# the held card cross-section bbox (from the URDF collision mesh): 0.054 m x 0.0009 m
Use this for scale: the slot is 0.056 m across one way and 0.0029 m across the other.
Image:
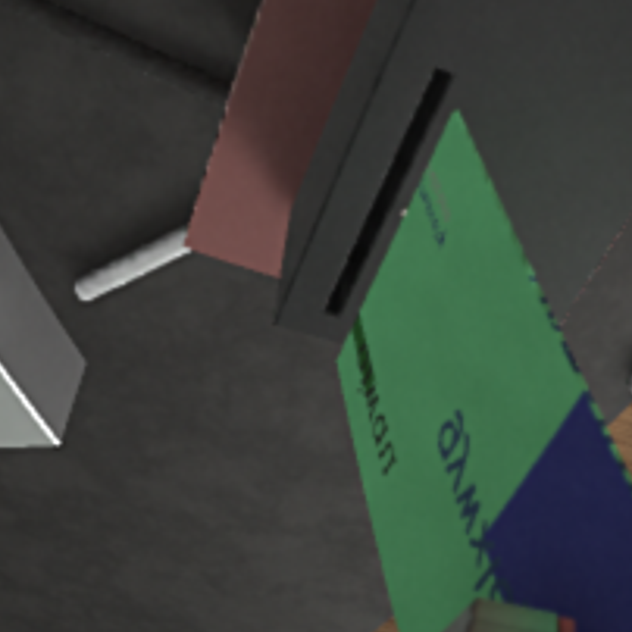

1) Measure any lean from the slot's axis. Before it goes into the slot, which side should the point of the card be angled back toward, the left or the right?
It should be angled back toward the right.

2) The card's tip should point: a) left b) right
b

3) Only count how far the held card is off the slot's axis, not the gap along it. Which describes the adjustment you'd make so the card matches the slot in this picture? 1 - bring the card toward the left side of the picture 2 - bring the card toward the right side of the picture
1

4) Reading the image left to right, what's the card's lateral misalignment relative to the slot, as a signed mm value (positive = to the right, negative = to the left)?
+1.9 mm

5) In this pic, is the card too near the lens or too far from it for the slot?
Too far

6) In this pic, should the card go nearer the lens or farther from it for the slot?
Nearer

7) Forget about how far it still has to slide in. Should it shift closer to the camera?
Yes
